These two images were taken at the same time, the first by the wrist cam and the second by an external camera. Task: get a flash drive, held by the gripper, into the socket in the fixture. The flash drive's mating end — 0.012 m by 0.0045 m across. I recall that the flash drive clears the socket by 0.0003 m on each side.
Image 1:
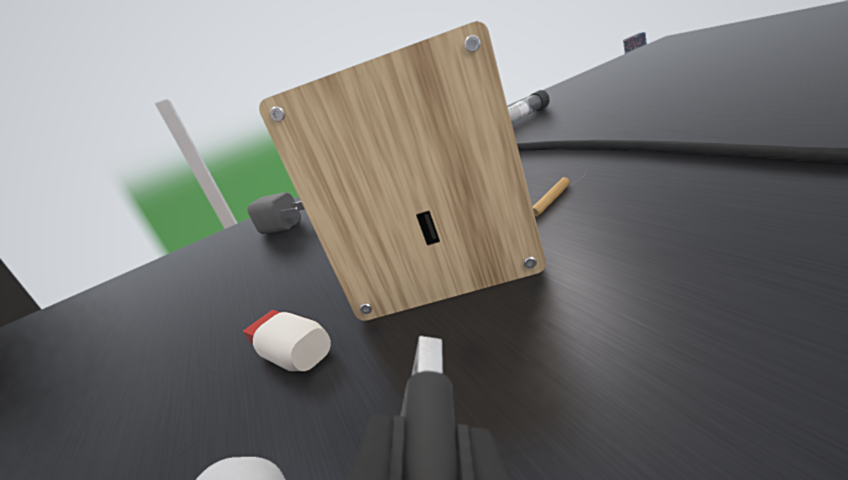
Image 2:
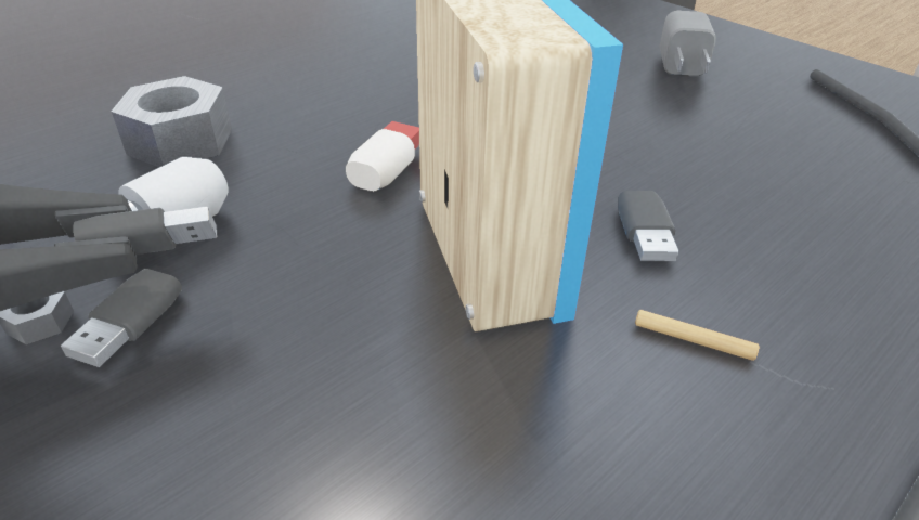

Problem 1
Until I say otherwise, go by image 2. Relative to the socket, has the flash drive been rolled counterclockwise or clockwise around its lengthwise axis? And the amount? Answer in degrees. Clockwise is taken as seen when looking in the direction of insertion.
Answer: clockwise, 28°
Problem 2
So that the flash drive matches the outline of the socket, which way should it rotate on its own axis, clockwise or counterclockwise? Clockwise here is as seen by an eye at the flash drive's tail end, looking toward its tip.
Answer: counterclockwise
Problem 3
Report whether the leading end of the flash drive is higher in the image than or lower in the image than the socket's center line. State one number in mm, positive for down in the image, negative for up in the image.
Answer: 0.0
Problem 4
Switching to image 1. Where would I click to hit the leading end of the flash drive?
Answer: (425, 360)
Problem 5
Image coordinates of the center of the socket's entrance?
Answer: (428, 228)
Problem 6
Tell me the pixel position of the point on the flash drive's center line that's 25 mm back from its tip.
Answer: (423, 471)
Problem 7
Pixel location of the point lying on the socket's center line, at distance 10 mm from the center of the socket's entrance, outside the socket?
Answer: (428, 240)
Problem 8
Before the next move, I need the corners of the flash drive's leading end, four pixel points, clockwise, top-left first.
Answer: (419, 335), (441, 338), (431, 385), (410, 382)
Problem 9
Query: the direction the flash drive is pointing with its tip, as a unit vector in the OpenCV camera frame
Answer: [0.02, -0.41, 0.91]
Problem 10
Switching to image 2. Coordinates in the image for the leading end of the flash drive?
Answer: (212, 222)
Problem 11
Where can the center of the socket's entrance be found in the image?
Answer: (446, 189)
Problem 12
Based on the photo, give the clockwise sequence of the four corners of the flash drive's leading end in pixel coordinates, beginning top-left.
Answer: (207, 206), (216, 224), (217, 238), (209, 220)
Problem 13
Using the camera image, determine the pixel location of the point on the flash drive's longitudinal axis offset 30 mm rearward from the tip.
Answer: (100, 238)
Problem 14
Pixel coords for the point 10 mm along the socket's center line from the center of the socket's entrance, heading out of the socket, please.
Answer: (414, 194)
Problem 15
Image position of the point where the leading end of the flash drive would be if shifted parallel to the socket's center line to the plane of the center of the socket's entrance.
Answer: (446, 189)
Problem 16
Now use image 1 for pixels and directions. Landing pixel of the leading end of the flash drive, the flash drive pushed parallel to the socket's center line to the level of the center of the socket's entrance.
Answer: (428, 228)
